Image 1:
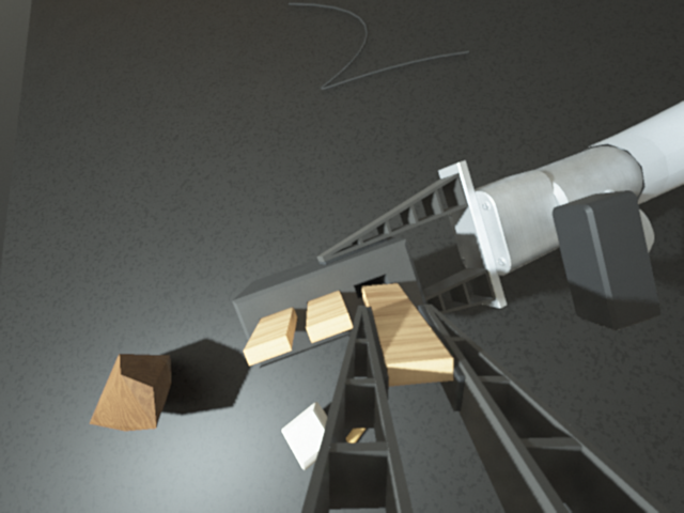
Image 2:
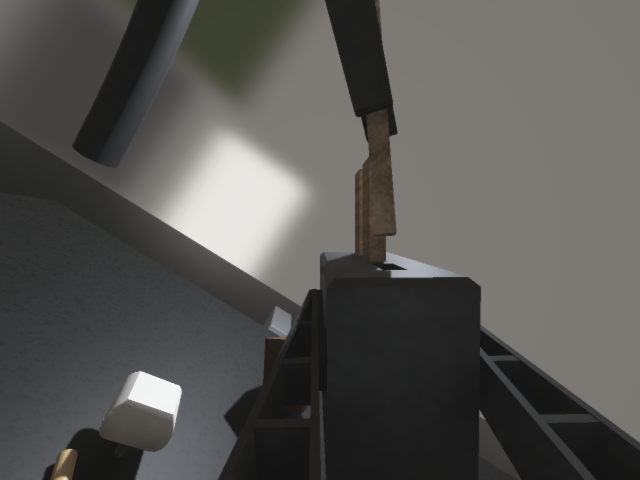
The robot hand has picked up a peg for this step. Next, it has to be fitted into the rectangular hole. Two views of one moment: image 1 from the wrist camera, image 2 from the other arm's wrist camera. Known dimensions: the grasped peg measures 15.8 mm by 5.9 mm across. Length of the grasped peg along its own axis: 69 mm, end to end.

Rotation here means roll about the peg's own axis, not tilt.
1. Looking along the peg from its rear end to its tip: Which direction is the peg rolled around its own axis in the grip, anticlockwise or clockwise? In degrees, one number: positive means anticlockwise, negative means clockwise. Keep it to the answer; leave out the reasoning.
5

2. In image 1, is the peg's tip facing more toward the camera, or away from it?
Away

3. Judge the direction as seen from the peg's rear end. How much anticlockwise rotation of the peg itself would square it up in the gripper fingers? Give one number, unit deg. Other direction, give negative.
-5
